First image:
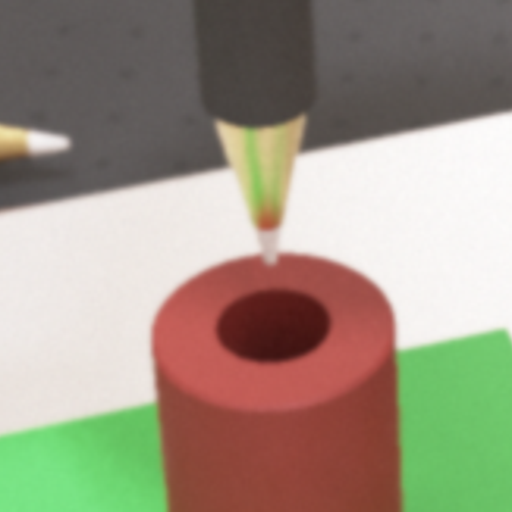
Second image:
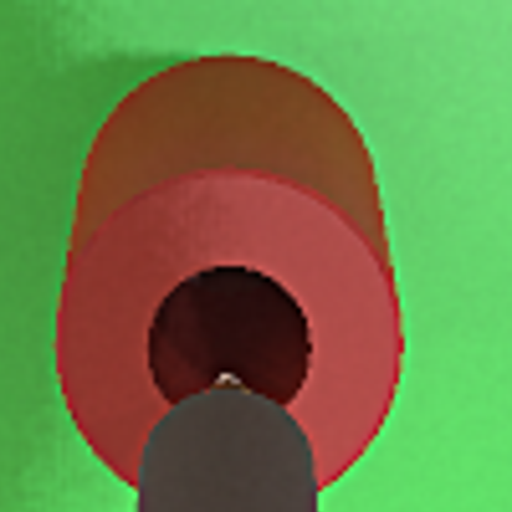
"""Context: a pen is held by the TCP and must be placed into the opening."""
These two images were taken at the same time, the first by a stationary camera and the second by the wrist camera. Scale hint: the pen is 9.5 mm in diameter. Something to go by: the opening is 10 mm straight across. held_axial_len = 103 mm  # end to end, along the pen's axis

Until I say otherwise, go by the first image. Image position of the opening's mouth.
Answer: [273, 325]
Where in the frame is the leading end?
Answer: [270, 261]
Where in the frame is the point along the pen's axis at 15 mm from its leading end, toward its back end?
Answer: [260, 120]
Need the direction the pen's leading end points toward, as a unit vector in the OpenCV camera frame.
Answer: [-0.02, 0.81, 0.58]
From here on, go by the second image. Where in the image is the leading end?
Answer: [227, 382]
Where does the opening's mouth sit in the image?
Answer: [229, 349]
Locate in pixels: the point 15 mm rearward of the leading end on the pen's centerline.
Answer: [227, 461]
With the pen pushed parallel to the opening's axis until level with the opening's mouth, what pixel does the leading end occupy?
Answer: [227, 348]
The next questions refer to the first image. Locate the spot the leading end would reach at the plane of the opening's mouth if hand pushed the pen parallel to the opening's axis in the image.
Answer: [274, 324]
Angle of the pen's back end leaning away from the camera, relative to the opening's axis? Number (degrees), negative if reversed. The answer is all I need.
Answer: 0.0
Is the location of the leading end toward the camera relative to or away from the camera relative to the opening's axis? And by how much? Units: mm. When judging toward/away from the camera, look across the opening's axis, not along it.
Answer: 0.1 mm away
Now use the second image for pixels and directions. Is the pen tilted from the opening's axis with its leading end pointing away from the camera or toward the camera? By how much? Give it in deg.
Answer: 0.0°
